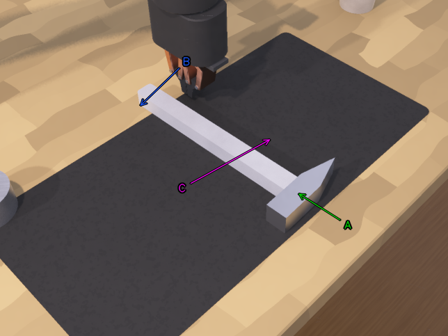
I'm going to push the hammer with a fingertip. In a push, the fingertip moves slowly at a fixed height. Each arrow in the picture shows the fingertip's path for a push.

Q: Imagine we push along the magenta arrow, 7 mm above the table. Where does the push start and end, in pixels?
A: From [190, 183] to [269, 139]

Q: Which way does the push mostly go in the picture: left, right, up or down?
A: right

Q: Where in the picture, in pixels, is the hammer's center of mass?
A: [287, 187]

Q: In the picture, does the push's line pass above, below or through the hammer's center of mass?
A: Above it

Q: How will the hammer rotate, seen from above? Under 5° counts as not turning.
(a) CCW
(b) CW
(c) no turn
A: b
